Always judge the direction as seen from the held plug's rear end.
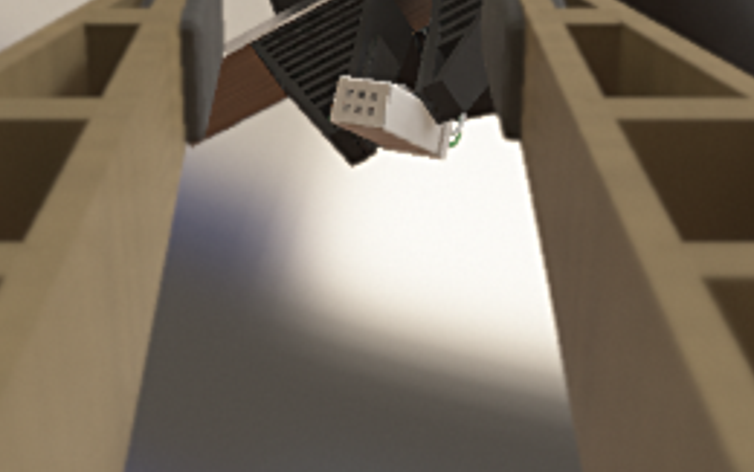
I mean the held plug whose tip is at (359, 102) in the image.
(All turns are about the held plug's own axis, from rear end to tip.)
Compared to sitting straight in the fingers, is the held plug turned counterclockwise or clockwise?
Counterclockwise
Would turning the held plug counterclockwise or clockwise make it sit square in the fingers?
Clockwise
